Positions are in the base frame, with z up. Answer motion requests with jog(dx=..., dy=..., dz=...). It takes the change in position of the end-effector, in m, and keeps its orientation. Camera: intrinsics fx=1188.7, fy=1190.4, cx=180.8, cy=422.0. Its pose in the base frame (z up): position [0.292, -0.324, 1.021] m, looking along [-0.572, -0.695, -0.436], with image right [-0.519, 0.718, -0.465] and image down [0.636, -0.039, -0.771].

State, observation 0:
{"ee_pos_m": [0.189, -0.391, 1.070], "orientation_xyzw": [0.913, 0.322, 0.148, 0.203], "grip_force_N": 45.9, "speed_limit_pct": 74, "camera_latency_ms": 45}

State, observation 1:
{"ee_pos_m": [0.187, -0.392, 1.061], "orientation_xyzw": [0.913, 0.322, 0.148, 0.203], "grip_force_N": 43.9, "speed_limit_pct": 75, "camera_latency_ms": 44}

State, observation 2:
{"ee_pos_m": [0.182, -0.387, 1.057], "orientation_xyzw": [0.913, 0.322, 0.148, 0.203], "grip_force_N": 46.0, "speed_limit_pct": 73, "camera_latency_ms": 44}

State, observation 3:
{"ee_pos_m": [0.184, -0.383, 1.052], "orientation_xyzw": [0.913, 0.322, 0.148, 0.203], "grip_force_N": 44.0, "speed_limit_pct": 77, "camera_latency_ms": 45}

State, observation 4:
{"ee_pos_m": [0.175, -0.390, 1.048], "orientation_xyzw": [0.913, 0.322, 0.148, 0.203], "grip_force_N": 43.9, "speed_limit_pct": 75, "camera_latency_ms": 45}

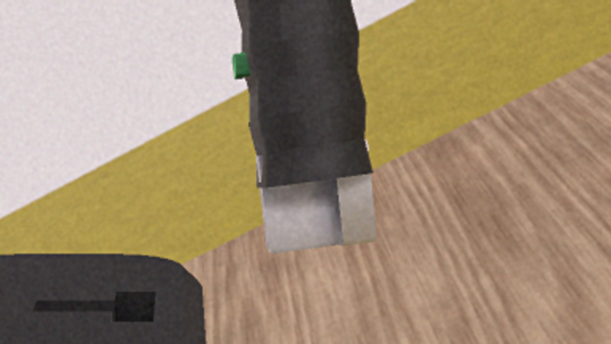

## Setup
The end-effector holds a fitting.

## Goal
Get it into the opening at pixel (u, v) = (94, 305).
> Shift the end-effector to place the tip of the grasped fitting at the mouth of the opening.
jog(dx=0.024, dy=-0.005, dz=0.011)
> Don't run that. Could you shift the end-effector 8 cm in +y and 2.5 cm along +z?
jog(dx=0.000, dy=0.080, dz=0.025)
